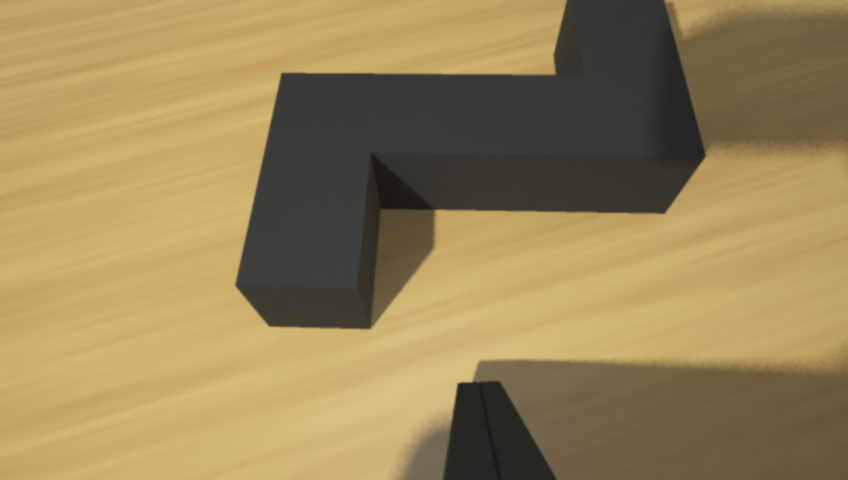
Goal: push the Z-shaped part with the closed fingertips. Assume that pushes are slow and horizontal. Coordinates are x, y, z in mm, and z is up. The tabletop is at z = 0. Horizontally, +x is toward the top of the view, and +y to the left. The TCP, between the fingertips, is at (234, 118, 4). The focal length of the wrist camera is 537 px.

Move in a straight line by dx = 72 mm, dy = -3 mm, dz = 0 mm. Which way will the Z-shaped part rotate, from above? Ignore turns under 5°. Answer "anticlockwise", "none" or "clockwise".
none
